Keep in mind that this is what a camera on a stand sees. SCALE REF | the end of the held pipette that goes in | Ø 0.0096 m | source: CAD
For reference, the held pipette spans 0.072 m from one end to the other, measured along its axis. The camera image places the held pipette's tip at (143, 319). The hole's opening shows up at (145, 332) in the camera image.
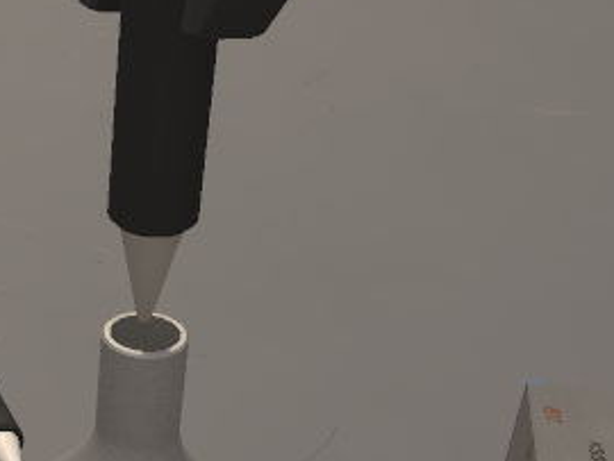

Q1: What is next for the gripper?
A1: It's lined up and straight, so push it straight in.
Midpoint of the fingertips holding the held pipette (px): (170, 23)
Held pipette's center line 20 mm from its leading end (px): (154, 195)
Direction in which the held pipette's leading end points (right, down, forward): [-0.01, 0.83, 0.56]
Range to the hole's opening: 21.0 cm
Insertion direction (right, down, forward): [-0.01, 0.82, 0.57]
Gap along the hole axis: 2.4 mm
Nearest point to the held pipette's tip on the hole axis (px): (146, 318)
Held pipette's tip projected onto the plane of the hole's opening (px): (142, 333)
